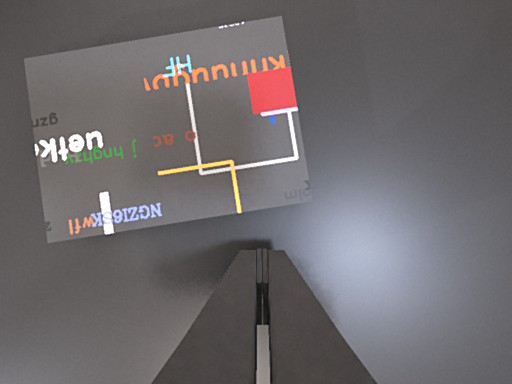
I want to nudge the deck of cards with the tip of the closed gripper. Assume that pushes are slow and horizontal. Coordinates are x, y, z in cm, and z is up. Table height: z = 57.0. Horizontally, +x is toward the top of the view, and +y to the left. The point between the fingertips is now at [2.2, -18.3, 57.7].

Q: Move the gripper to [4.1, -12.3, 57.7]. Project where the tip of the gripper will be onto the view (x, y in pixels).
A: [89, 211]

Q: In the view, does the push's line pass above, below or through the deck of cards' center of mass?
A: Below it

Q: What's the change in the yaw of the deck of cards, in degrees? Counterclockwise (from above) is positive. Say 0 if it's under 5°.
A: -17

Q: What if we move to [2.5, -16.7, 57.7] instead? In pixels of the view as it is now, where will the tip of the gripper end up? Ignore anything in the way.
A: [217, 258]

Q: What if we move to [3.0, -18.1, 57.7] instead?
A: [257, 243]

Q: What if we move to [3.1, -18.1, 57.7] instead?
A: [256, 239]

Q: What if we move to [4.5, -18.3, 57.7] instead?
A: [262, 200]

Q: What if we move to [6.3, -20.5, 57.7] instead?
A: [325, 146]
